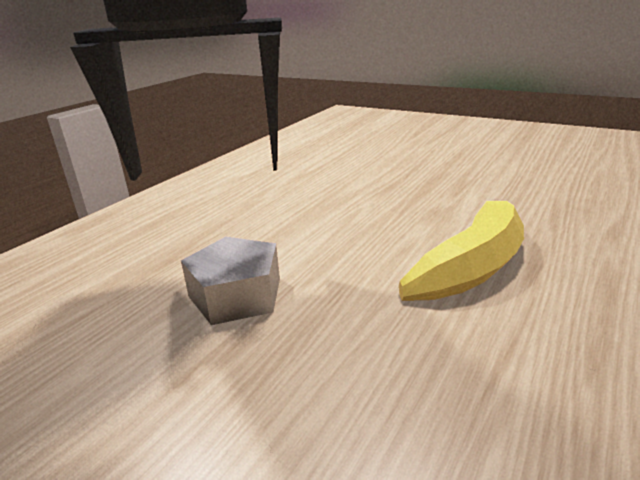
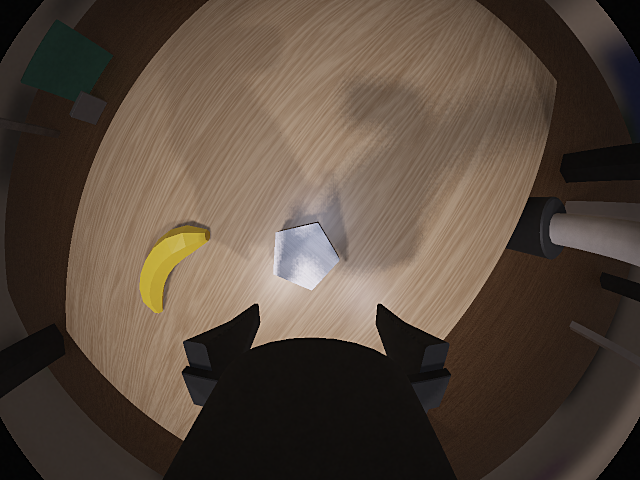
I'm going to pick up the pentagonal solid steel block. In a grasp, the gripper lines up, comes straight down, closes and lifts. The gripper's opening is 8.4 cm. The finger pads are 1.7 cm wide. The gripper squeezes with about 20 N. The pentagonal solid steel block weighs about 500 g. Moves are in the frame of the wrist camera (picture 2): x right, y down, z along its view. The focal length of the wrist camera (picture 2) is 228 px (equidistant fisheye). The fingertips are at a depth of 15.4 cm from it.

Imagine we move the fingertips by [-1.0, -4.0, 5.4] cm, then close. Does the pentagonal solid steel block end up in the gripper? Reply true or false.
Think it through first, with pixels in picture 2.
Open fingertips: [262, 253] and [353, 253]
Their height above the table: 1.3 cm
Way in: clear.
The fingers overlap it by 1.4 cm from their tips.
Width at the pads: 5.7 cm
Once gripped, the pads press on it head-on.
Weight: about 500 g
Center of mass: [304, 253], 0.3 cm horizontally from the middle of where it's gripped
The pads can hold that.
Answer: true

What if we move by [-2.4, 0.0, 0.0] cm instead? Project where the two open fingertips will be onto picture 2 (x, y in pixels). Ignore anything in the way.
[229, 311] and [343, 315]

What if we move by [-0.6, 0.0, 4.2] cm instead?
[264, 299] and [358, 299]

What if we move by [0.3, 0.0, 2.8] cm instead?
[270, 303] and [371, 303]

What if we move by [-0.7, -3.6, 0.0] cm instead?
[248, 264] and [368, 265]

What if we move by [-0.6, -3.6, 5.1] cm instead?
[266, 258] and [357, 258]
